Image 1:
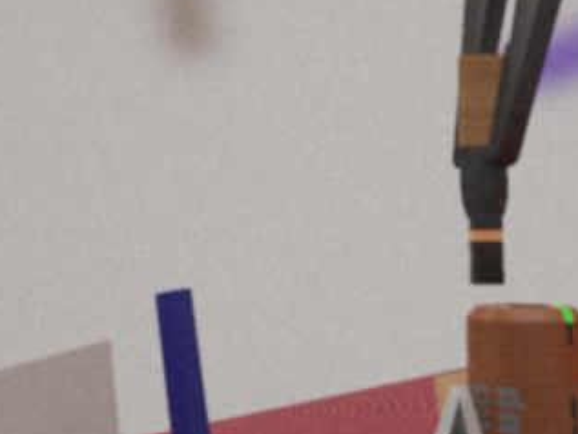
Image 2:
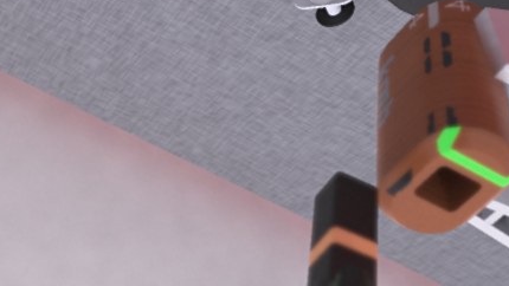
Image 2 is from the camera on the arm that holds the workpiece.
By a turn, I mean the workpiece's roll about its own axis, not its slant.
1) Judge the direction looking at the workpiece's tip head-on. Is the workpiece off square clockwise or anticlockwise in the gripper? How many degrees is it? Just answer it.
anticlockwise, 31°

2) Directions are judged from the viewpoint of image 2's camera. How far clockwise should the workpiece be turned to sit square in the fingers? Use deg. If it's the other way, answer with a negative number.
-31

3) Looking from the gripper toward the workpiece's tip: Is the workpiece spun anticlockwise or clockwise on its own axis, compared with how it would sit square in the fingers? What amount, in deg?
clockwise, 31°
